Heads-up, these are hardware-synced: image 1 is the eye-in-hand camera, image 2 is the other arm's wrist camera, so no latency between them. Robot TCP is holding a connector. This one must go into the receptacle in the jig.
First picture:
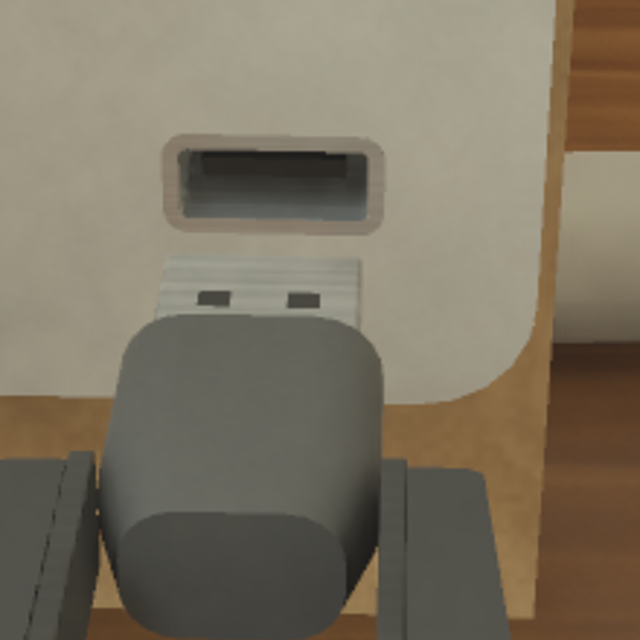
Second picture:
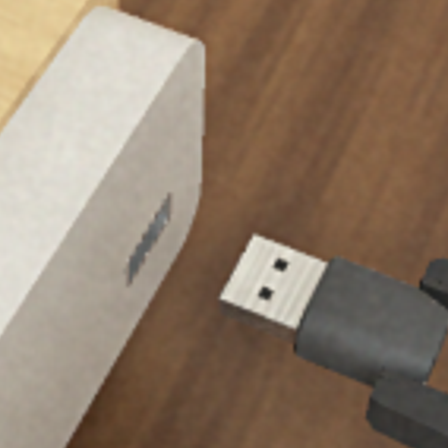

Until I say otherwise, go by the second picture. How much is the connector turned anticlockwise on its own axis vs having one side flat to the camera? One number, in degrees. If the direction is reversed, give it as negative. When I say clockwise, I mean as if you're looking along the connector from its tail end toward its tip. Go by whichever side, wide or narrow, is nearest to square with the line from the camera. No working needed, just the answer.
-31.6

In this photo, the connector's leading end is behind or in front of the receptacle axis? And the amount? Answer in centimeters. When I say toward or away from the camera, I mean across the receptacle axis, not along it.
0.02 cm behind

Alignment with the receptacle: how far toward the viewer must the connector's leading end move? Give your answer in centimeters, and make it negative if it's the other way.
0.02
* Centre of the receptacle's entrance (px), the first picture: [273, 185]
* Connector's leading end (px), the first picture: [264, 286]
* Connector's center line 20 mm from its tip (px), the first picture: [244, 464]
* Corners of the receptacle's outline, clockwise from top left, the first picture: [177, 148], [368, 152], [367, 221], [179, 217]
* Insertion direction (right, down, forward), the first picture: [0.02, -0.55, 0.83]
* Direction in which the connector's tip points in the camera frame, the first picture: [0.02, -0.55, 0.83]
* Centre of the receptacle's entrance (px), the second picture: [149, 239]
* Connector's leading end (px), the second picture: [235, 273]
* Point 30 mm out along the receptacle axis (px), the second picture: [342, 316]
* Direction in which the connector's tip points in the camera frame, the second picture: [-0.92, -0.34, 0.21]
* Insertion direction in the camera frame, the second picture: [-0.92, -0.34, 0.21]
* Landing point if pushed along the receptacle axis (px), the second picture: [149, 238]
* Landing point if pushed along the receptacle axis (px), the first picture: [275, 186]
